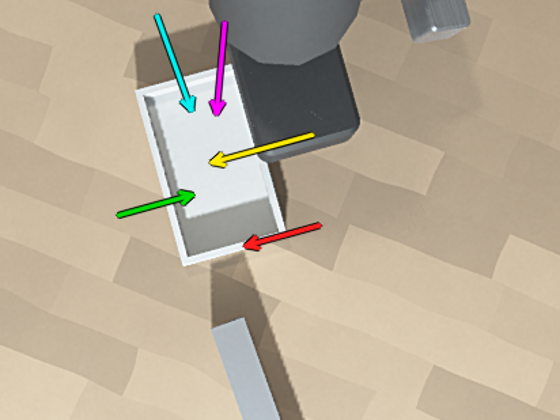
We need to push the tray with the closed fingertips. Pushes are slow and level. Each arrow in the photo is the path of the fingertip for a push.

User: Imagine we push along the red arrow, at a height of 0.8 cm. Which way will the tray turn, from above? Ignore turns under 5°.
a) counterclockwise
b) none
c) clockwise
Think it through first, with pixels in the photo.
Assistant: The push goes from (319, 225) to (246, 245).
In the photo, it goes mostly left.
The center of mass is at (211, 165).
The push's line passes below the center of mass.
Pushing left, below the center of mass, turns it clockwise.
Answer: c
